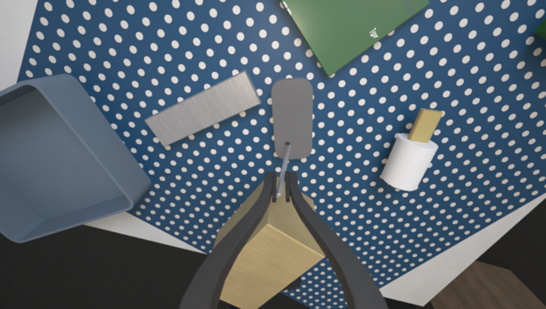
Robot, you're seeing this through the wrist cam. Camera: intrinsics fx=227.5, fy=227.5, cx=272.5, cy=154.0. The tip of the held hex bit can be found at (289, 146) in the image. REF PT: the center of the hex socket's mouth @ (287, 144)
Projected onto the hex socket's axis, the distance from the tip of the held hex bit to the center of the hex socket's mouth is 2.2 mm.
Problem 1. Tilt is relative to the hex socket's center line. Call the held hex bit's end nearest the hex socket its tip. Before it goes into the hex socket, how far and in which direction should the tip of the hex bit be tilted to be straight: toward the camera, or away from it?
3° away from the camera
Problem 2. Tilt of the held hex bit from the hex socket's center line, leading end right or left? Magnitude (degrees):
Right, 9 degrees
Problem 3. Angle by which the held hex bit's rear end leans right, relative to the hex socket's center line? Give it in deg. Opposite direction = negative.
-9
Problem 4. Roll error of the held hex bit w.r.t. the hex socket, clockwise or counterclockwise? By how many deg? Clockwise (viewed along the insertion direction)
Can't tell exactly from this view: somewhere between 34 degrees clockwise and 27 degrees counterclockwise. A closer look or another angle would help.
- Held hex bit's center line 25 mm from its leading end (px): (285, 163)
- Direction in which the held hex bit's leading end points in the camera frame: [0.17, -0.51, 0.84]
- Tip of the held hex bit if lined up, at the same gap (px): (287, 145)
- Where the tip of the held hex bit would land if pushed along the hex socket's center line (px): (289, 145)
